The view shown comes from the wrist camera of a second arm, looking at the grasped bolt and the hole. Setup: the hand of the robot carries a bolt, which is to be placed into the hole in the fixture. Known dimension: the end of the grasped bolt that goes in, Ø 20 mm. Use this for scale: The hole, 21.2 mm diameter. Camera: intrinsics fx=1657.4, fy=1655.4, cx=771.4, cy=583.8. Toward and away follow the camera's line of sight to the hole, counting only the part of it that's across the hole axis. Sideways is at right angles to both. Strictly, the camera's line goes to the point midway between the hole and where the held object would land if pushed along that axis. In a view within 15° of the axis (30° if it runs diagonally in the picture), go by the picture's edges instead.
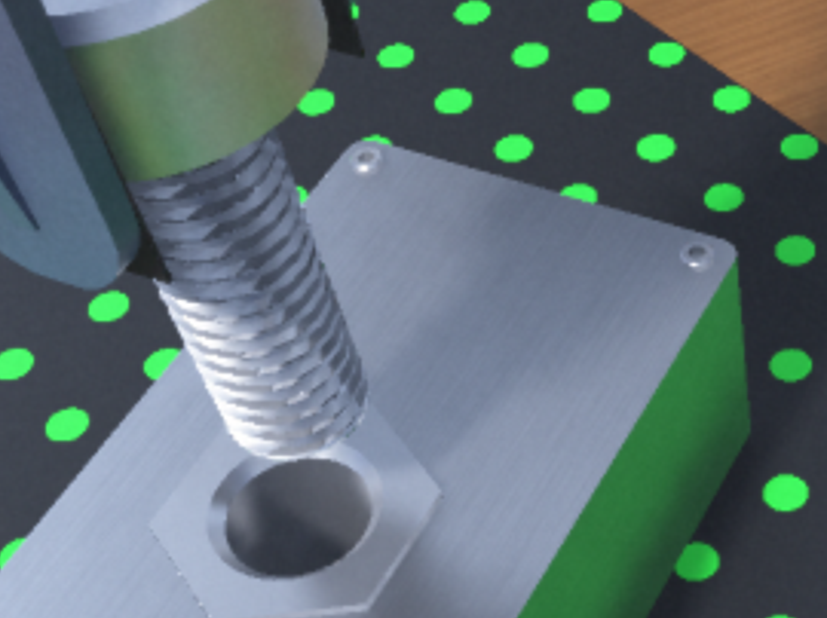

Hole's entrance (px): [295, 507]
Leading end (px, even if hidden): [299, 407]
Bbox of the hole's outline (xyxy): [220, 449, 368, 568]
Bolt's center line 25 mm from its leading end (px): [242, 275]
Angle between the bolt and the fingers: 0 degrees
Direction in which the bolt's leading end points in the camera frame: [0.04, 0.56, 0.83]
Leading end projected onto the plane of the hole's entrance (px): [333, 486]
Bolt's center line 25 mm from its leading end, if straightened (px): [242, 275]
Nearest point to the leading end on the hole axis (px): [258, 429]
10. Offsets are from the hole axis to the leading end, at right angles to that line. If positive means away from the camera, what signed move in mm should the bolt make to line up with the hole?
-1.0 mm
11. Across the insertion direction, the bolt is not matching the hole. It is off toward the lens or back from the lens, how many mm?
Back from the lens, 1.0 mm.
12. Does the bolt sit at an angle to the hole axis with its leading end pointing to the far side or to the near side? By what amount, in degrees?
0 degrees
